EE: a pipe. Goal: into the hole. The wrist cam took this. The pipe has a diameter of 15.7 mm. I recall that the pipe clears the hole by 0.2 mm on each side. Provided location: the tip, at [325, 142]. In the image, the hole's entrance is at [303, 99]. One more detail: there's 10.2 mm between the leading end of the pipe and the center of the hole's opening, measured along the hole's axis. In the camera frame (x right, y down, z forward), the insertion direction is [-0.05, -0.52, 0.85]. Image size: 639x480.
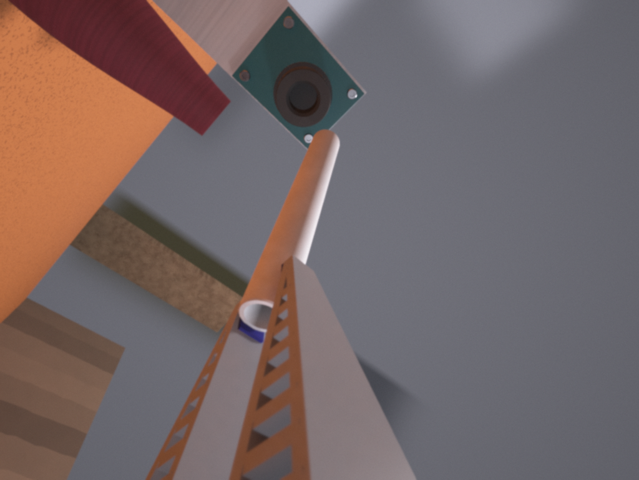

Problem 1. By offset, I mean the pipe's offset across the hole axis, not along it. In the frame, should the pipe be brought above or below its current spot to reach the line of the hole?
Above
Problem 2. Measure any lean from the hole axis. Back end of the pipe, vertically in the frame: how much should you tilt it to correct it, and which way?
8°, up
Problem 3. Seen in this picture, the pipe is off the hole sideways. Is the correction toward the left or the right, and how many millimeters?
Toward the left, 12.2 mm
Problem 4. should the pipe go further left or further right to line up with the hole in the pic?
further left
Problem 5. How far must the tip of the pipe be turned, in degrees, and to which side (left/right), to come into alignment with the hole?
12 degrees, left
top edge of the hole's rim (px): [303, 83]
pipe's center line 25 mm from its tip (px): [318, 162]
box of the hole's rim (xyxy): [289, 83, 317, 114]
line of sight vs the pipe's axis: 25°
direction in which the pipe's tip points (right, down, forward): [0.16, -0.62, 0.77]
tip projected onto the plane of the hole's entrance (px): [324, 138]
